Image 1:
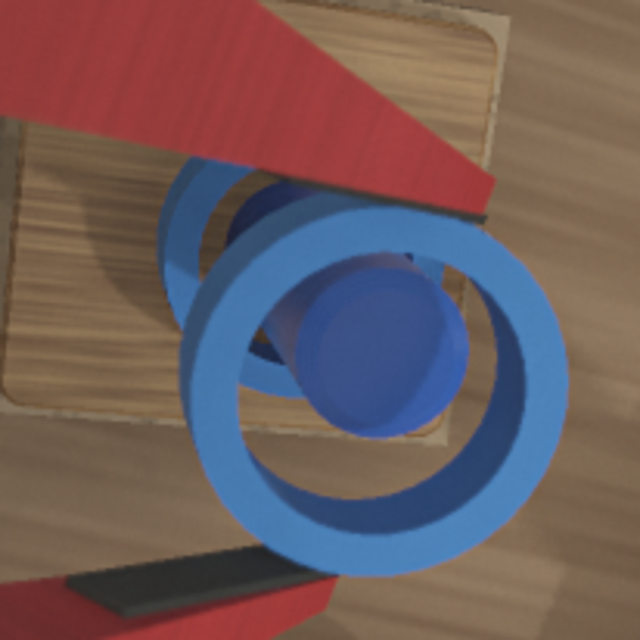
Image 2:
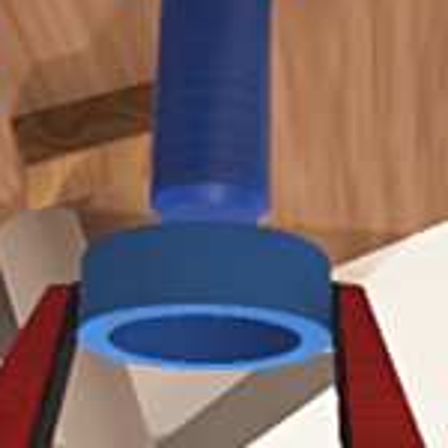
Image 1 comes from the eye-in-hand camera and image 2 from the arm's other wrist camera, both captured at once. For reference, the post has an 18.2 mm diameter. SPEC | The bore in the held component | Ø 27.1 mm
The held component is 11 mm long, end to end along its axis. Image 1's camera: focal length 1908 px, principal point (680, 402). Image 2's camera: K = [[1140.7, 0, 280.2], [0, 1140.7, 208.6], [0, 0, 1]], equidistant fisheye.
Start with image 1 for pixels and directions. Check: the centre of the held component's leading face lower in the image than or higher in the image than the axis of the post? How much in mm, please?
higher, 1.6 mm

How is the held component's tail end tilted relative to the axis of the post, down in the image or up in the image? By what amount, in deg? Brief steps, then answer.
Leading end at (362, 366)
10 mm back along its center line: (383, 392)
If it were straight, that would be at (382, 393)
The difference has a component of 0.4 px up in the image
At about 10.37 px/mm, that's 0.4 / 10.37 = 0.0 mm
Its tail end leans asin(0.0 / 10) = 0° that way
=> 0°
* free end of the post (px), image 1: (387, 358)
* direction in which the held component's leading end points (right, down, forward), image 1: [-0.34, -0.26, 0.90]
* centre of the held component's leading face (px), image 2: (205, 264)
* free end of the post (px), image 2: (210, 219)
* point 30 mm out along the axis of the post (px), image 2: (206, 420)
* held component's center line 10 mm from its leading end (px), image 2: (204, 332)
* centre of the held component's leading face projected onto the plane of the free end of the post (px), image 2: (207, 208)
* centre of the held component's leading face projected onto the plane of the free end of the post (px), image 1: (346, 346)

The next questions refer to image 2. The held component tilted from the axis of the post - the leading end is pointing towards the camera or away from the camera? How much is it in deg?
0°

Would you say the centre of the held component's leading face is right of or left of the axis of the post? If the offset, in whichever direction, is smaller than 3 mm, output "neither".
neither

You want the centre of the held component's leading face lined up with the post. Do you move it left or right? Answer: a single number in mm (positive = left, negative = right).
-0.5
